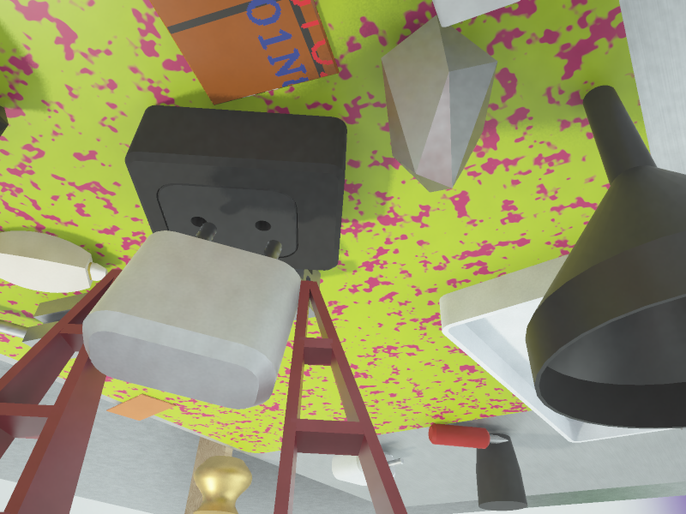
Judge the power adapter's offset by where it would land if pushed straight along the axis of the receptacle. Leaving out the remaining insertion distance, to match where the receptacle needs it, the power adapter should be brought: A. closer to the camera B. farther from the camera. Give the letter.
B
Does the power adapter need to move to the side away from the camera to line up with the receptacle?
Yes
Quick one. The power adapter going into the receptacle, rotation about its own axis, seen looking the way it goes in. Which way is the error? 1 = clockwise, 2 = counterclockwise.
1
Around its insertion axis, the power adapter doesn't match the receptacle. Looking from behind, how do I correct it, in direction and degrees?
Counter-clockwise by 9°
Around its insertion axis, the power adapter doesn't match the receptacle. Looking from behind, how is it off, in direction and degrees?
Clockwise by 9°
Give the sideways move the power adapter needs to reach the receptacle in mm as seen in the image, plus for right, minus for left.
-4.0 mm
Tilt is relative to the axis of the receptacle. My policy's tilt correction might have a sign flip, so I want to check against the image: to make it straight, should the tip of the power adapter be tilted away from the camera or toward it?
The tip should be tilted toward the camera.
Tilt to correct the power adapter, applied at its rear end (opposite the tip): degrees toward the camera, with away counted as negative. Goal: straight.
-15°
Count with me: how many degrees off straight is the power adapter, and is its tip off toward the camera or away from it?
15 degrees, away from the camera.
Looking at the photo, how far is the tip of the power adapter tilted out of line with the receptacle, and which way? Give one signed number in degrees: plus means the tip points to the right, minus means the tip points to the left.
10°
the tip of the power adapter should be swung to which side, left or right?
left
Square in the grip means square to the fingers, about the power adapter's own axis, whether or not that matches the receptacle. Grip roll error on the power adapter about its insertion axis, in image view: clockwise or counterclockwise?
clockwise
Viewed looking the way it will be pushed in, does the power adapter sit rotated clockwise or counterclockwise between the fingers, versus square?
clockwise
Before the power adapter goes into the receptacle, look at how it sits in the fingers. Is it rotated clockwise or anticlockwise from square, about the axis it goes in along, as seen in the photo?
It's rotated clockwise from square.
